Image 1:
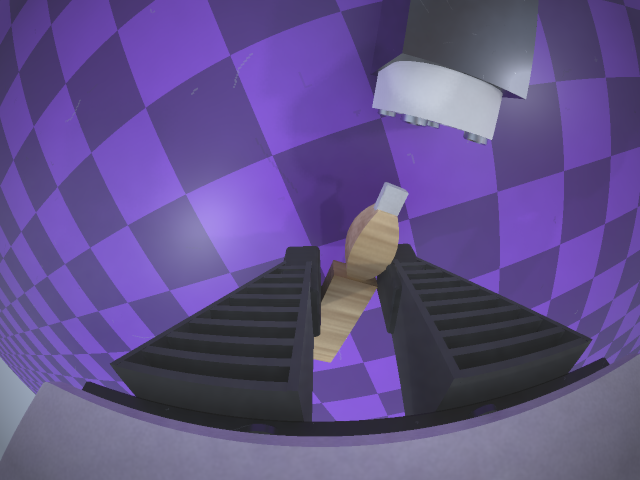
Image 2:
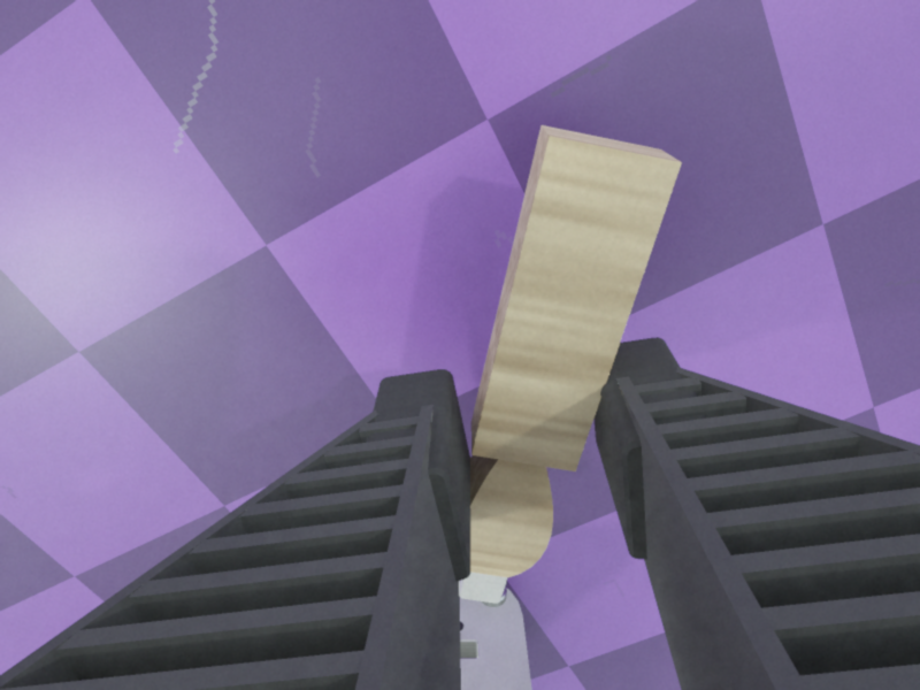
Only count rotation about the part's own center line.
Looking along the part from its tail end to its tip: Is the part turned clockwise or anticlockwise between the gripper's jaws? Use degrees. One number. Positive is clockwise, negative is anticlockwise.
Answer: 0

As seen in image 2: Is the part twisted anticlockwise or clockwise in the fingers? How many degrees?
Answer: 0 degrees

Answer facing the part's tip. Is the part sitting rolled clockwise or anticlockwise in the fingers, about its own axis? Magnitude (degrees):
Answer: 0 degrees
